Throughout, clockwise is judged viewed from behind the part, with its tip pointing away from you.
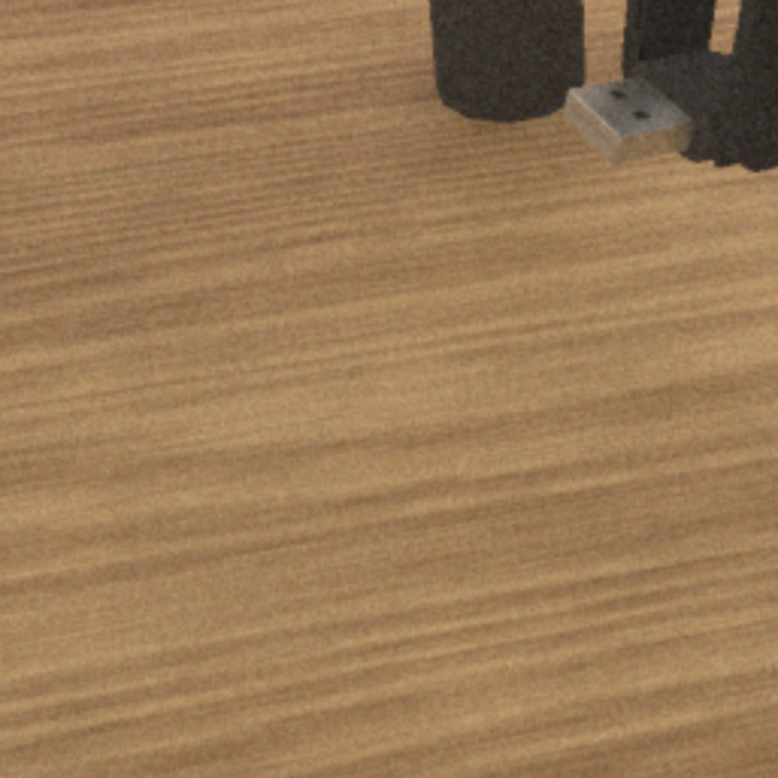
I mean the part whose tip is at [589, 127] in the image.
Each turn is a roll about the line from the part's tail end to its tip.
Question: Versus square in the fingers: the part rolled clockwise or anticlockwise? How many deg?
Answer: Anticlockwise, 5.5°
